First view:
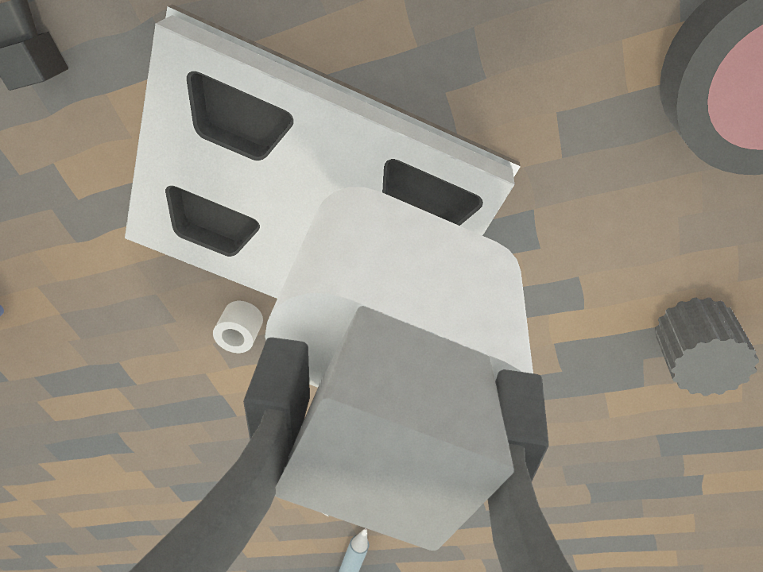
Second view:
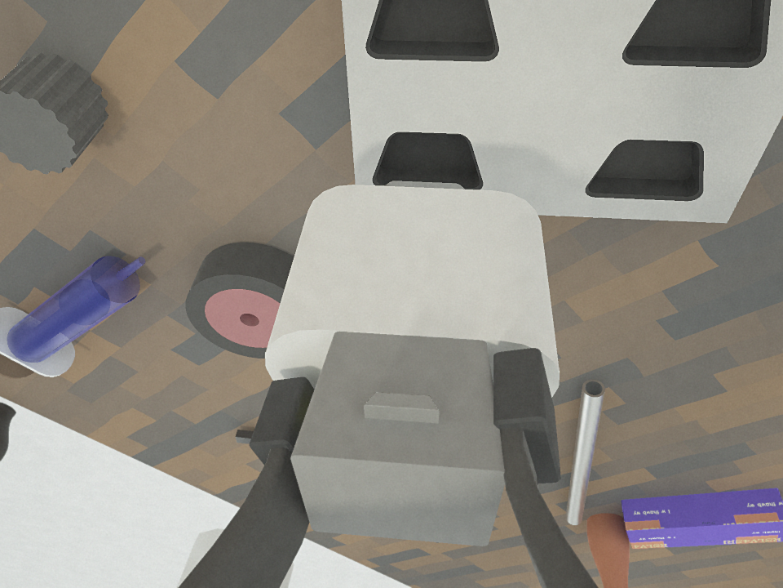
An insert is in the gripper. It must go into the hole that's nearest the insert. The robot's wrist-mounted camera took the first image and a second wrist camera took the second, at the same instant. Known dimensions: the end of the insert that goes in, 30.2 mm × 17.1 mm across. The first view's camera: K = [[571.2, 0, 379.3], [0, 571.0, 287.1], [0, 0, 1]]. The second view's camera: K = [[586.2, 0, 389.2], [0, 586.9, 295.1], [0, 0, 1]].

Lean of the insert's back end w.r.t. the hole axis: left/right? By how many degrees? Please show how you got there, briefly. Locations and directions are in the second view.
Leading end at [424, 207]
50 mm back along its center line: [410, 363]
If it were straight, that would be at [410, 363]
The difference has a component of 0.4 px left
At about 4.97 px/mm, that's 0.4 / 4.97 = 0.1 mm
Its back end leans asin(0.1 / 50) = 0° that way
Final answer: 0°

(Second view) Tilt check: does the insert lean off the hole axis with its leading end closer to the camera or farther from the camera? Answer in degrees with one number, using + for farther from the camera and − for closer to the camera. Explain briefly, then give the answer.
If it were straight, the insert would be seen about 38° from end-on
It's seen about 39° from end-on
Its back end leans 39 - 38 = 1° farther from the camera, so its leading end points closer to the camera
Final answer: -1

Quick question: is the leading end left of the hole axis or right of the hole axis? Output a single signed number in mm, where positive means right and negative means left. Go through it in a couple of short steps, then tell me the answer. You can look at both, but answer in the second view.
Leading end at [424, 207], hole at [427, 162]
Gap along the axis ≈ 20.2 mm
Pushed straight in, it lands at [427, 162]
Its miss has a component of 0.1 px left
Scale that way ≈ 3.54 px/mm
Offset = 0.1 / 3.54 = 0.0 mm
Final answer: 0.0
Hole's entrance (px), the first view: [424, 203]
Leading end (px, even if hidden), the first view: [419, 237]
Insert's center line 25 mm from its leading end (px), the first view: [412, 291]
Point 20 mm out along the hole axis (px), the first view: [419, 237]
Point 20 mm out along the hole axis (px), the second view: [424, 207]
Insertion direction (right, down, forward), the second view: [0.09, -0.73, 0.68]
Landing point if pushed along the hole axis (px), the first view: [424, 203]
